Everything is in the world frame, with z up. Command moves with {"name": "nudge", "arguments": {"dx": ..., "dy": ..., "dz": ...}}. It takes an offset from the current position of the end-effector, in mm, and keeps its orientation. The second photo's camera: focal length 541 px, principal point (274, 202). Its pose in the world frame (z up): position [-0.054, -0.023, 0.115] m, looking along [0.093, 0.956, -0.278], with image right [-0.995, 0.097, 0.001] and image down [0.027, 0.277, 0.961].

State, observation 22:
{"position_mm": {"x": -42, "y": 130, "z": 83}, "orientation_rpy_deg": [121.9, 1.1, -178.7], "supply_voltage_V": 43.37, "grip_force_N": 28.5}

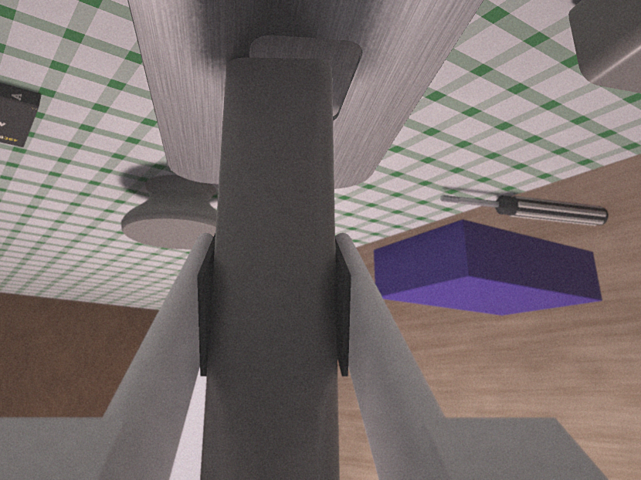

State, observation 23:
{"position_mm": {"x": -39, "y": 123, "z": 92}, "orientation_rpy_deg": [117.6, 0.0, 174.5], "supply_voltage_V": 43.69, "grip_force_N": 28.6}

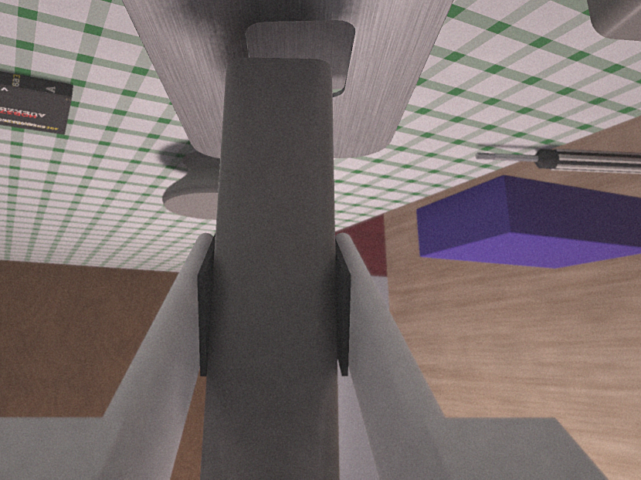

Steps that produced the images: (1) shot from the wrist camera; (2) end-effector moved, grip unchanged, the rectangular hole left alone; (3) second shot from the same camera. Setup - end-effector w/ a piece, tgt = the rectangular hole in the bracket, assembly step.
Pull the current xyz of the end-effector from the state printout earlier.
{"x": -39, "y": 123, "z": 92}

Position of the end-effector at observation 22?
{"x": -42, "y": 130, "z": 83}
